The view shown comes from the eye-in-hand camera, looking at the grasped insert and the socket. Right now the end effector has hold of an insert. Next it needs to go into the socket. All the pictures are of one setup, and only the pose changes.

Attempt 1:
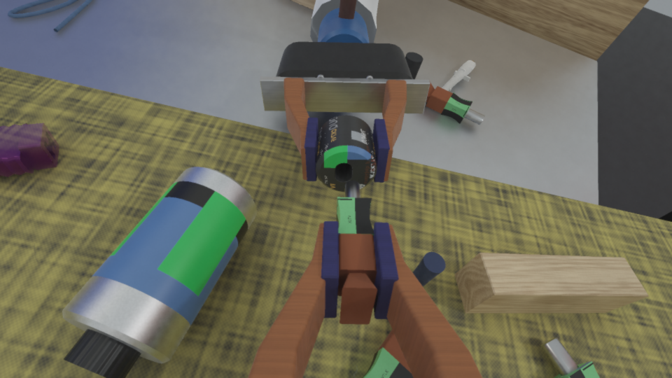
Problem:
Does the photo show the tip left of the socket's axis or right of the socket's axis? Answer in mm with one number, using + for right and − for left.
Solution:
4.1
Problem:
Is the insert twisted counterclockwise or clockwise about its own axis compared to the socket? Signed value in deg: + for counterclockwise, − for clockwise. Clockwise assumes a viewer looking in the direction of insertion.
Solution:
-1
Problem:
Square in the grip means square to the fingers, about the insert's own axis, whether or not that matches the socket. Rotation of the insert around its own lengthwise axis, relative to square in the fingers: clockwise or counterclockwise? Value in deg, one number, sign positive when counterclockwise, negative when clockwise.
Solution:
0
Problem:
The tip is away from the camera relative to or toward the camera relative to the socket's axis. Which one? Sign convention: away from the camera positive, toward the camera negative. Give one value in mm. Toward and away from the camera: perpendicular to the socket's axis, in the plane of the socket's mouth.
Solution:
0.3

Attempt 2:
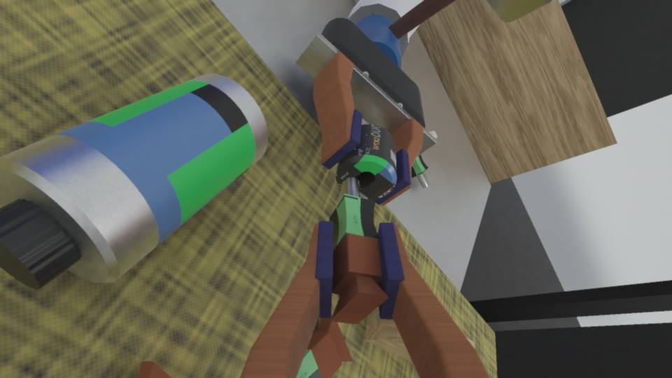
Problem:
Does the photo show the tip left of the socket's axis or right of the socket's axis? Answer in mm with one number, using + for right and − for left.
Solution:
-7.0
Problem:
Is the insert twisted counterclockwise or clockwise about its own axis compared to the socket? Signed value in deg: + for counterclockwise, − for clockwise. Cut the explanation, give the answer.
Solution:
19
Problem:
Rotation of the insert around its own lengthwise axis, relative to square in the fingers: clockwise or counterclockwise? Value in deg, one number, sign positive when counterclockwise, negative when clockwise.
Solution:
-19
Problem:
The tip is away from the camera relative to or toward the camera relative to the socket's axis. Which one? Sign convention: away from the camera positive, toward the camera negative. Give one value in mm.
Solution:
-5.3

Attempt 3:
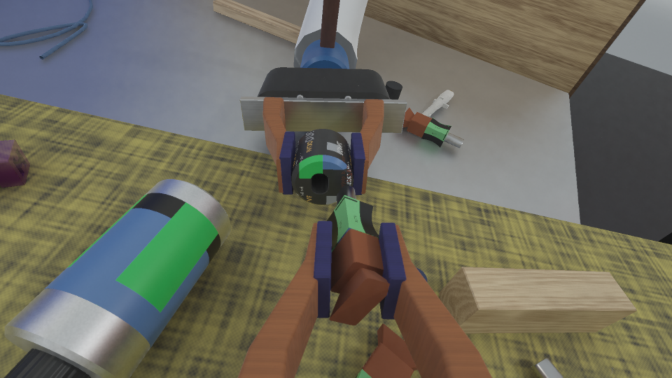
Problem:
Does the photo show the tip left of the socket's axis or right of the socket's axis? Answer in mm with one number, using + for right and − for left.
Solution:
13.1
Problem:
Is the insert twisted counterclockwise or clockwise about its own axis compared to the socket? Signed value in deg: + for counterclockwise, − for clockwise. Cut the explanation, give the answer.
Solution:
-26
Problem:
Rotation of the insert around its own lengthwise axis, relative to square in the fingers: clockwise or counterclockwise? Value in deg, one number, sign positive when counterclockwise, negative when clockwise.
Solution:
-26
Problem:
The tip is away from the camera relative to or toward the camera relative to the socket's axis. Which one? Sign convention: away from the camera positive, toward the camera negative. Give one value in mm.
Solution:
1.8

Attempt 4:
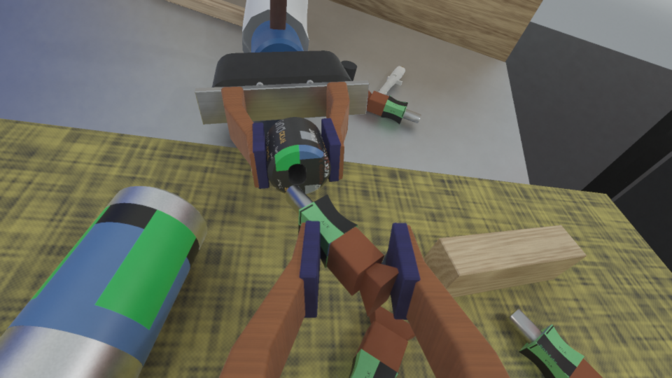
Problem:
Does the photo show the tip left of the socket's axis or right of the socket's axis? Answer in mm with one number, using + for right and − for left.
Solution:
-4.2
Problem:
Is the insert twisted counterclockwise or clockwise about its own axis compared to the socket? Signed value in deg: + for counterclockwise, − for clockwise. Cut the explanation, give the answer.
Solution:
0
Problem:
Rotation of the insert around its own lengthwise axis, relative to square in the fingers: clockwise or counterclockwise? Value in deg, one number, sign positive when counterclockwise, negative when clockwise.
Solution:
-5

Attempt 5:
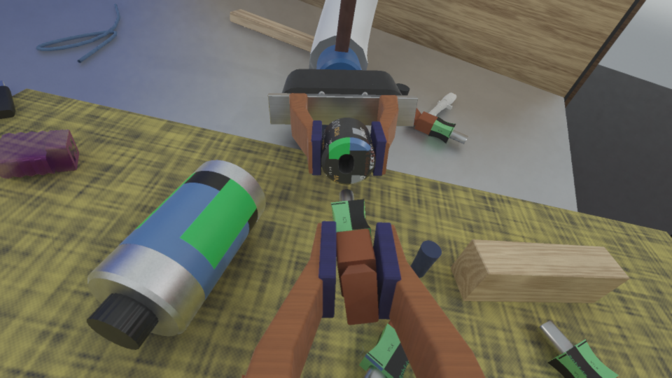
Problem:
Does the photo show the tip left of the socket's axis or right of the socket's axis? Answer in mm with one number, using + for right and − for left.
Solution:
-1.6
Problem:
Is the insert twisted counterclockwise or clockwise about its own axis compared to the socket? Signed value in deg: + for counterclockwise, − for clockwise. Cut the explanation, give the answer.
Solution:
7
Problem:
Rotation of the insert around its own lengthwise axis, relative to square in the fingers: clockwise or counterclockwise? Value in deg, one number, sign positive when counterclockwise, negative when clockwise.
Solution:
8
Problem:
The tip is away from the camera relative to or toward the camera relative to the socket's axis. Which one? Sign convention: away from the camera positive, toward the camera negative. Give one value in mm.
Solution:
1.2
